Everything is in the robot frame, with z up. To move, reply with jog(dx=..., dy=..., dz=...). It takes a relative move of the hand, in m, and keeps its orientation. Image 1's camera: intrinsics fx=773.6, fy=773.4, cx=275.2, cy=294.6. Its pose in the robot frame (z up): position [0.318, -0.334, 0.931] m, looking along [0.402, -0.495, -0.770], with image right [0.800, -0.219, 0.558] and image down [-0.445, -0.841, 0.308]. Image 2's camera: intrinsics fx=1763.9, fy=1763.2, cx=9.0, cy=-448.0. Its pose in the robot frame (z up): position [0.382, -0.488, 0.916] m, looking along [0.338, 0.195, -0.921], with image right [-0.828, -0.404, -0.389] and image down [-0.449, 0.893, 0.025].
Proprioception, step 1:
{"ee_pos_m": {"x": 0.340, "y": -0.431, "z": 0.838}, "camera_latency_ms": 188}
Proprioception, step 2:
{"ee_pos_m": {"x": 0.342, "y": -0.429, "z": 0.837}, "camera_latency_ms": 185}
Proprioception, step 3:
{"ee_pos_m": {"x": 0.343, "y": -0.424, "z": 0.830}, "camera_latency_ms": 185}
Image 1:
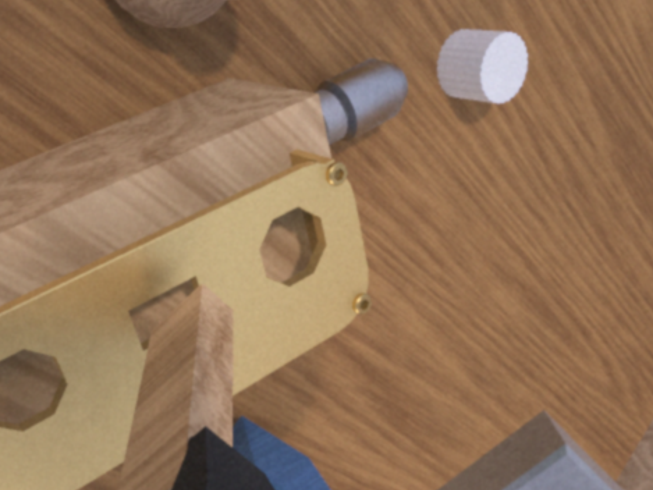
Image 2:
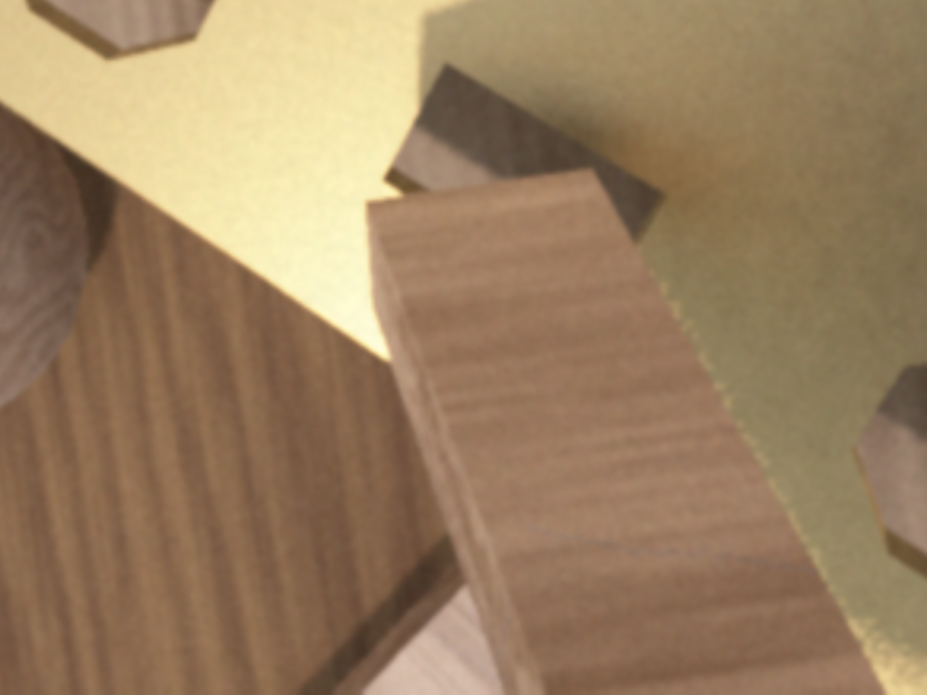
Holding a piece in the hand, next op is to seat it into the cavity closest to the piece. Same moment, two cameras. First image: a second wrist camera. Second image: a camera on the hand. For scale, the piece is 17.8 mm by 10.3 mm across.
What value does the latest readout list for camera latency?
185 ms
